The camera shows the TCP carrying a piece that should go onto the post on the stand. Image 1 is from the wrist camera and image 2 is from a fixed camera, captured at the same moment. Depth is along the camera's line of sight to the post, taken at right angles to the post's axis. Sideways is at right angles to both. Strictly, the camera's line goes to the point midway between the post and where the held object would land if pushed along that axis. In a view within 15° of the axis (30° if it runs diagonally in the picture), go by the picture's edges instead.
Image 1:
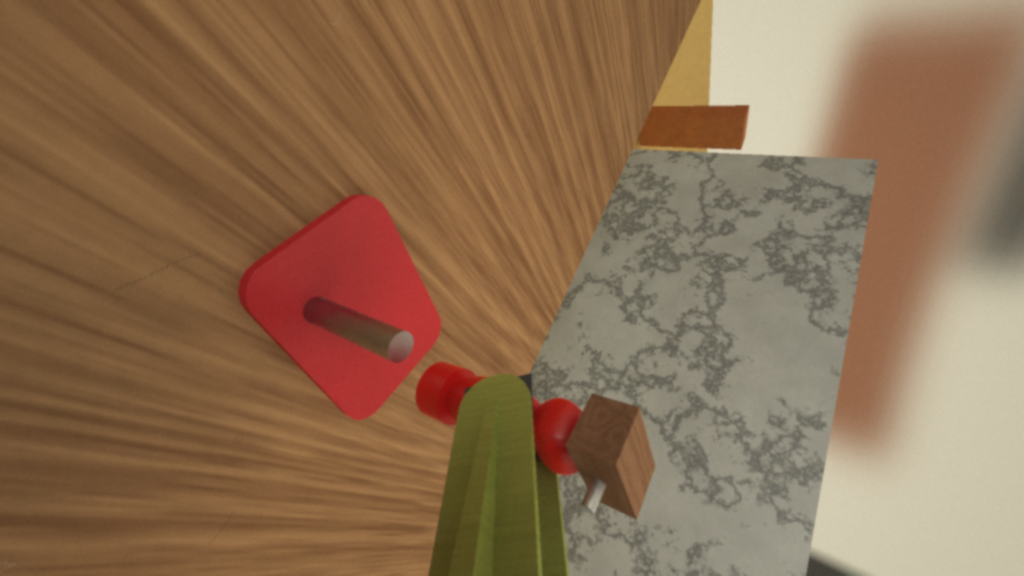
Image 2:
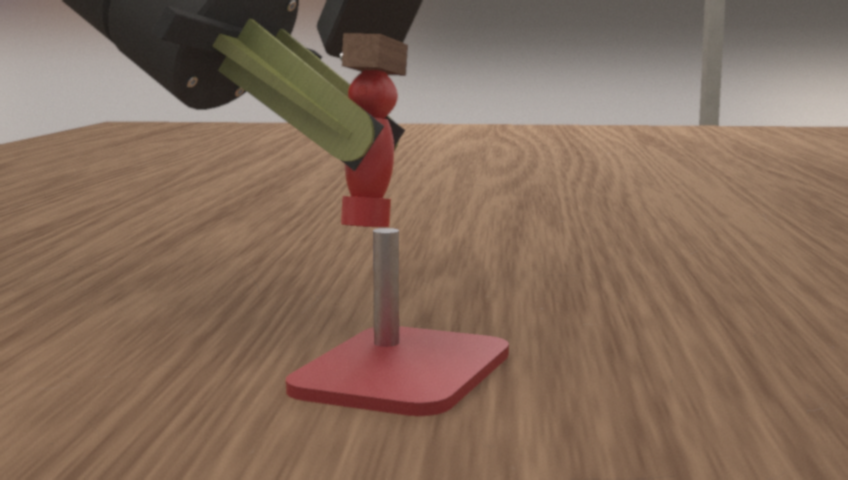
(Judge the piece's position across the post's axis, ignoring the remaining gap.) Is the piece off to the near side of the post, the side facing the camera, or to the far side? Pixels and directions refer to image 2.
near
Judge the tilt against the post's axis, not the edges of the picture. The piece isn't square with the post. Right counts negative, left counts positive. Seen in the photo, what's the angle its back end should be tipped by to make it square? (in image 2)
4°
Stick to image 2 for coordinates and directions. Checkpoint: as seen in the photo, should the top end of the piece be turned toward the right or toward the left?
left
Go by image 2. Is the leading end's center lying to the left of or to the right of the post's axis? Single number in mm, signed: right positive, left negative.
-8.0
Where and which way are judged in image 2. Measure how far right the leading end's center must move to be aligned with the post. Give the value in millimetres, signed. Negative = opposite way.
8.0
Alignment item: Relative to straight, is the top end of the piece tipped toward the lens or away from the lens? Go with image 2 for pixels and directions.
The top end is tipped 8° away from the lens.
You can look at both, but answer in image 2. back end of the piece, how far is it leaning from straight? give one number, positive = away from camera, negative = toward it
+8°
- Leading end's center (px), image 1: (436, 388)
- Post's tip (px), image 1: (401, 347)
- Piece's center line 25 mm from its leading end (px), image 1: (492, 409)
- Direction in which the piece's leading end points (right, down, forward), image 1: [-0.79, -0.11, 0.61]
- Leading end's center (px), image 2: (365, 225)
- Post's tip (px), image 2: (385, 230)
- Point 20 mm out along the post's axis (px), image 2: (385, 180)
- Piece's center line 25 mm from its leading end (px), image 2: (369, 159)
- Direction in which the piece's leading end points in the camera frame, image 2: [-0.06, 1.00, 0.05]
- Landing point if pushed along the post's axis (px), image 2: (365, 239)
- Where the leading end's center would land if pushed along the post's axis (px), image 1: (425, 383)
